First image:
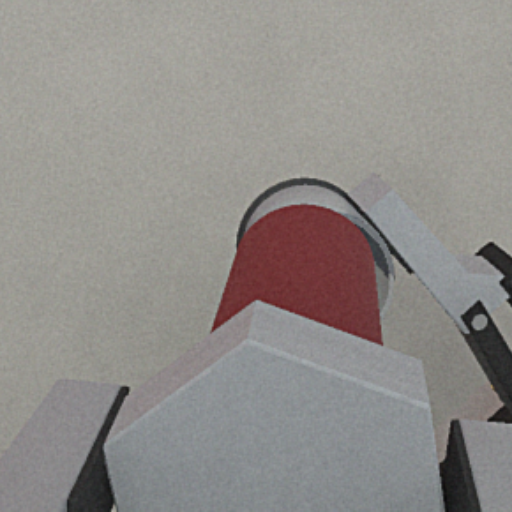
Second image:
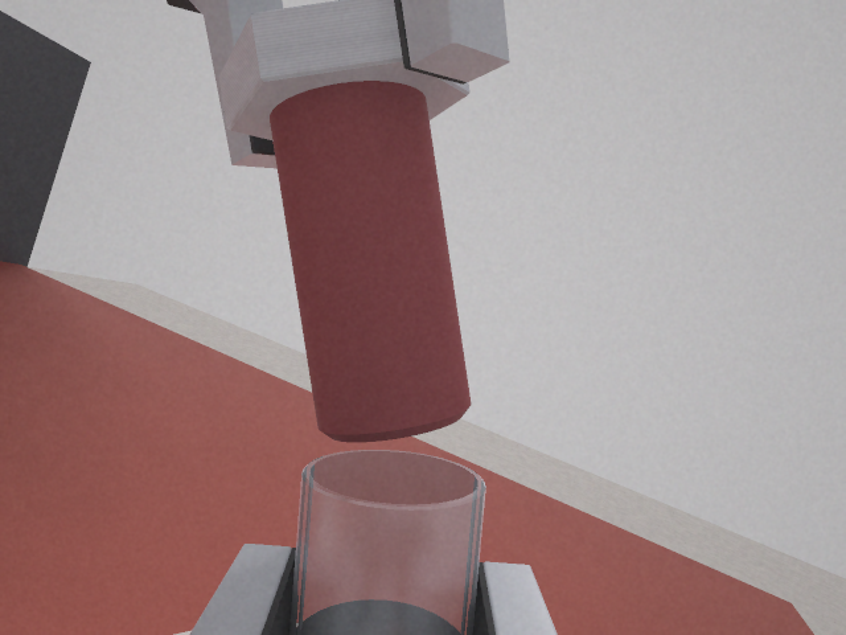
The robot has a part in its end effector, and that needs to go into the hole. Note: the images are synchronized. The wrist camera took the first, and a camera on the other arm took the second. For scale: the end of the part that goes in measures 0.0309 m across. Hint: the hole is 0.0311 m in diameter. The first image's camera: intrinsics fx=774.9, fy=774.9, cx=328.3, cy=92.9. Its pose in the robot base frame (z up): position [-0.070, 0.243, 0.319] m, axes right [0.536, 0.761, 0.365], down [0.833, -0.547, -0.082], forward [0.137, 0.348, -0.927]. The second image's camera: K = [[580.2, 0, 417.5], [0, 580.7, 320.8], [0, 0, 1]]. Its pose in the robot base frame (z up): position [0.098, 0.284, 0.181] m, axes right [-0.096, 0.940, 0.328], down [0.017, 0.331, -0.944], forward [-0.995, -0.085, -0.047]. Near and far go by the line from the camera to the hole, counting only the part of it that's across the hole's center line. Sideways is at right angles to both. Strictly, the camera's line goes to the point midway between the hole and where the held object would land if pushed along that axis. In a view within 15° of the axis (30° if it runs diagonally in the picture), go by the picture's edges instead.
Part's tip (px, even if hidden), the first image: (304, 267)
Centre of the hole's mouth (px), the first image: (324, 283)
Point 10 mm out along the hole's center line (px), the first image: (332, 297)
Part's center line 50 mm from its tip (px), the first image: (290, 401)
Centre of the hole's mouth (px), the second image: (394, 474)
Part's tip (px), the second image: (396, 423)
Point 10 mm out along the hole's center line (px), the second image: (399, 421)
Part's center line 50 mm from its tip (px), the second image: (358, 175)
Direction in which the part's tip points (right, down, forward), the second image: [0.15, 0.99, 0.03]
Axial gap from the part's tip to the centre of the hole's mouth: 7.6 mm
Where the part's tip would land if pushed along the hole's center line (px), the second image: (393, 460)
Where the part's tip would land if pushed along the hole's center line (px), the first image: (299, 257)
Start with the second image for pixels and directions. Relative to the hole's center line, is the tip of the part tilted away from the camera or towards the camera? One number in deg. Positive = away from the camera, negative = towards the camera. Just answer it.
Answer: -0.7
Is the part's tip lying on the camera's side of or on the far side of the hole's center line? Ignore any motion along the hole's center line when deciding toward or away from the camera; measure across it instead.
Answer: Far side
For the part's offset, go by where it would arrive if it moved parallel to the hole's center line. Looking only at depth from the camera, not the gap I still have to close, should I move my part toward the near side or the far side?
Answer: Toward the near side.
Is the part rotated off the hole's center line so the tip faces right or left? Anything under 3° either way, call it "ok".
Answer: Right
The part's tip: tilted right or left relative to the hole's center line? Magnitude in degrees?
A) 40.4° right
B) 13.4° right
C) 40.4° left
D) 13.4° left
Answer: B
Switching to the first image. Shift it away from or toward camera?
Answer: Away
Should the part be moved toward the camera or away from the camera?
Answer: away from the camera
